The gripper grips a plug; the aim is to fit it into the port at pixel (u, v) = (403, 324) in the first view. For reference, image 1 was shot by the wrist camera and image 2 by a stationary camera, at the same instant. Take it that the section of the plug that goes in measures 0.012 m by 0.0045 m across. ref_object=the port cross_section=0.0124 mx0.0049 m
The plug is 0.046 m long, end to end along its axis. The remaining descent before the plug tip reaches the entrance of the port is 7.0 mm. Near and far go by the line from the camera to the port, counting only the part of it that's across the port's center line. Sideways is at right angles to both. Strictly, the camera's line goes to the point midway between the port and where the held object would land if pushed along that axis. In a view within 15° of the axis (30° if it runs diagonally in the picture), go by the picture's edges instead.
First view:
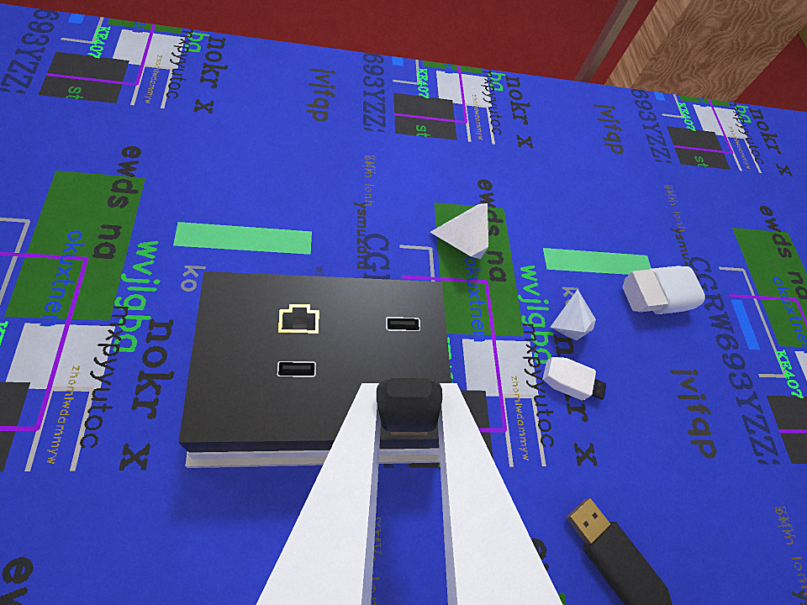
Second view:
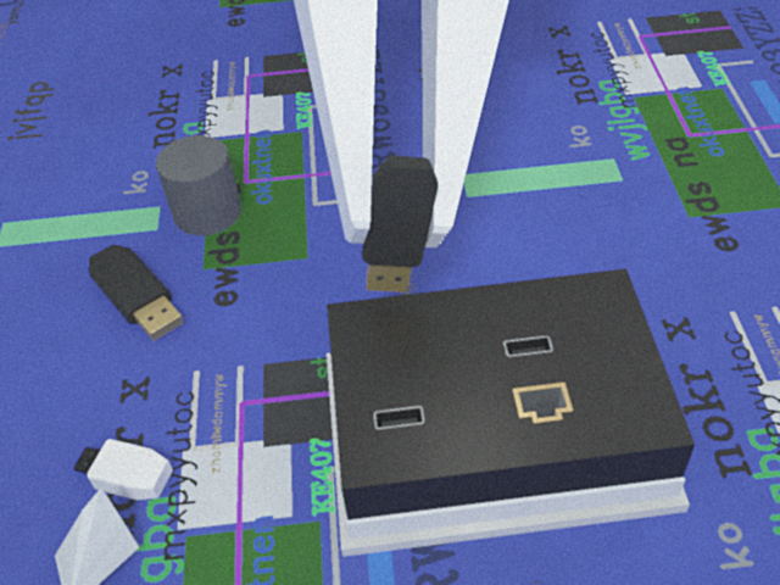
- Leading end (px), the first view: [409, 428]
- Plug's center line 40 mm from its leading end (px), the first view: [409, 394]
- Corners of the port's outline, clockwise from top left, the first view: [386, 317], [418, 318], [419, 330], [387, 329]
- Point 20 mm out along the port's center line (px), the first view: [413, 300]
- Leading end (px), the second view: [386, 286]
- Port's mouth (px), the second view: [399, 417]
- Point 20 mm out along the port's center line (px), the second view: [395, 373]
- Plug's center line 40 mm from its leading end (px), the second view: [405, 181]
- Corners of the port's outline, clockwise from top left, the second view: [375, 412], [420, 407], [423, 422], [376, 428]
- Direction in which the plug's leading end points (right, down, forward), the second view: [-0.14, 0.68, 0.72]
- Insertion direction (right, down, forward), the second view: [0.05, 0.66, 0.75]
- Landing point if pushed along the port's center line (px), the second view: [387, 302]
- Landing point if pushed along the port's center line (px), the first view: [405, 433]

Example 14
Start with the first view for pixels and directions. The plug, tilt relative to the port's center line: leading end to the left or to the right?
Right

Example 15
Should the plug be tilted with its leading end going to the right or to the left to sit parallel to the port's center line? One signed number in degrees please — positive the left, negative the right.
9

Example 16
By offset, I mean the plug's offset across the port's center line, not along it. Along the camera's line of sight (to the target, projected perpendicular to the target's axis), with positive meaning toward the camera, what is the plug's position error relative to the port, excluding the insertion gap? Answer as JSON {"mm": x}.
{"mm": 36.1}

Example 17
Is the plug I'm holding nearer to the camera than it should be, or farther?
It's nearer than it should be.

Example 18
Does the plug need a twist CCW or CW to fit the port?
It needs a 3° twist CCW.

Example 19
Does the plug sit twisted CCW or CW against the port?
It sits twisted 3° CW.

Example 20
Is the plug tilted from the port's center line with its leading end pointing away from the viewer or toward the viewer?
Away

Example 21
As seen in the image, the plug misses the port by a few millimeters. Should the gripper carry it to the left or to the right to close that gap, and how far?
To the left, 19.8 mm

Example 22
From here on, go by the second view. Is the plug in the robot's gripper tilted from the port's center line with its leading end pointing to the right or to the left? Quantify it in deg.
Left, 11°
